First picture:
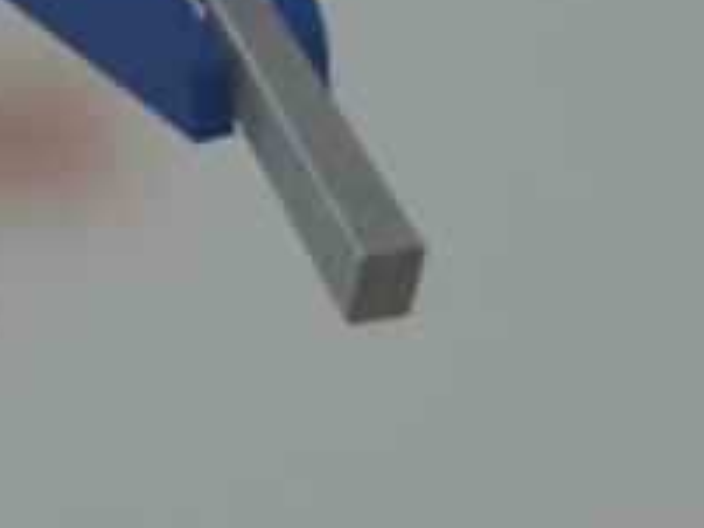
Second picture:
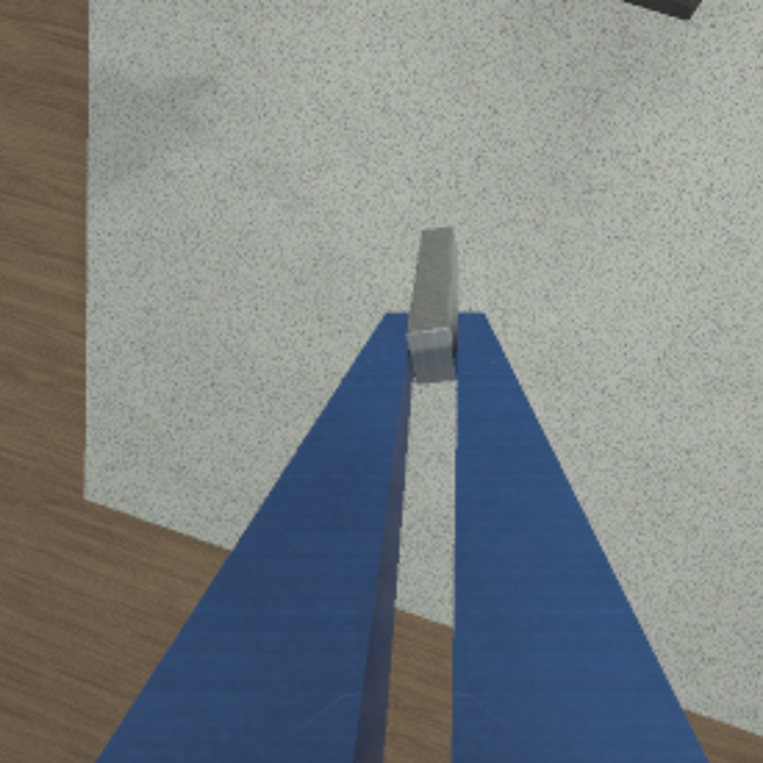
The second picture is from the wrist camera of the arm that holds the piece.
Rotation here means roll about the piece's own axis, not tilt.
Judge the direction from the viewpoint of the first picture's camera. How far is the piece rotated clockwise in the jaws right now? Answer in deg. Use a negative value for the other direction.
8
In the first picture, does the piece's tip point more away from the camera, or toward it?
Toward
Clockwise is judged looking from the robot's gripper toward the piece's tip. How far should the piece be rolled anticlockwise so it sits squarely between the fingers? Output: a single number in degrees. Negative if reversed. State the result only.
-8
